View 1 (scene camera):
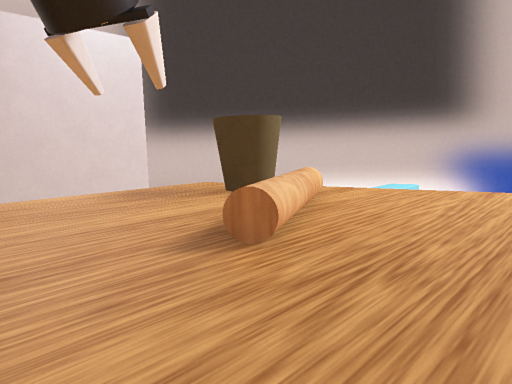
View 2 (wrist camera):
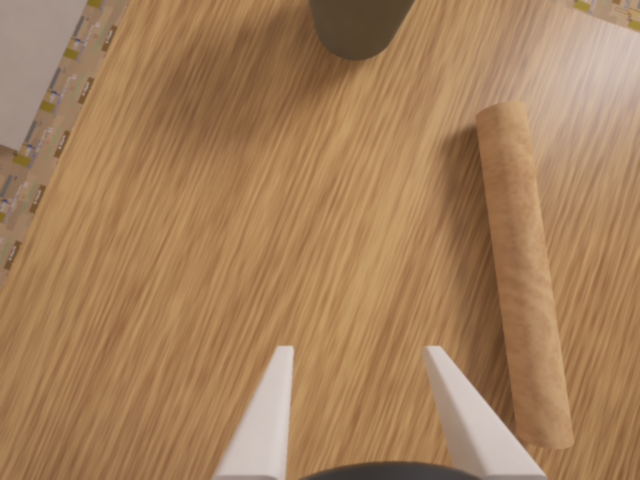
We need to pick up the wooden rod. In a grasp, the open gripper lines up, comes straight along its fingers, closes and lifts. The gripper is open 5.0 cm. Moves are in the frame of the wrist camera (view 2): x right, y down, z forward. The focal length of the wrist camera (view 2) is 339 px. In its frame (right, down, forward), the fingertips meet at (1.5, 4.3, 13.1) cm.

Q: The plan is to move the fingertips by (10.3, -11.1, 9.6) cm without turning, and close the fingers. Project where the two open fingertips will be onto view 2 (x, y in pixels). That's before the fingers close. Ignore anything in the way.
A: (458, 136) and (532, 137)

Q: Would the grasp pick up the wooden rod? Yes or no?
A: Yes

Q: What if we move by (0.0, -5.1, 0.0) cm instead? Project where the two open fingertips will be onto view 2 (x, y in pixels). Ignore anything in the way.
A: (293, 218) and (422, 219)

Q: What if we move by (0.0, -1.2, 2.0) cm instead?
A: (296, 307) and (408, 307)
